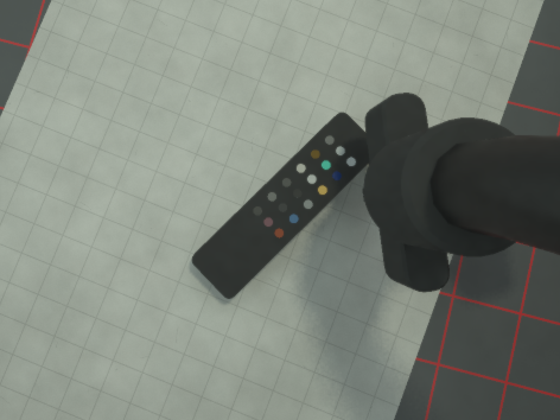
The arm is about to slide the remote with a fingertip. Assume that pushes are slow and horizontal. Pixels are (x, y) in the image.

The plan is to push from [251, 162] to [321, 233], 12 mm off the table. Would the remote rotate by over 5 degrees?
Yes
